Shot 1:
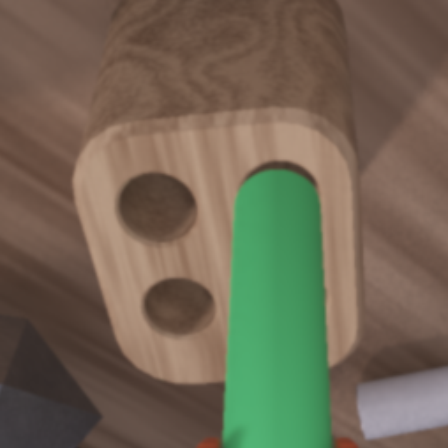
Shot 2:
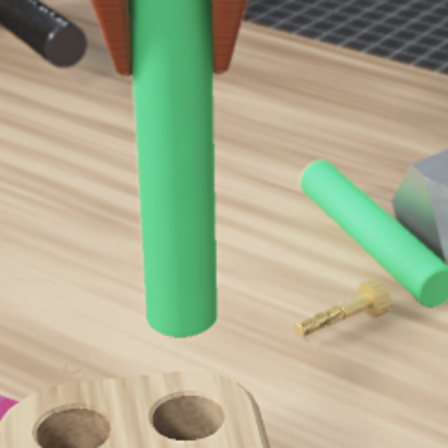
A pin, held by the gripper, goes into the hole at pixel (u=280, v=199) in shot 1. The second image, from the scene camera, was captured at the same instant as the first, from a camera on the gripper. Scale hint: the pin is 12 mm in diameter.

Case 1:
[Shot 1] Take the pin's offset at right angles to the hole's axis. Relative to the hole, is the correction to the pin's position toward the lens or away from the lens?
Away from the lens
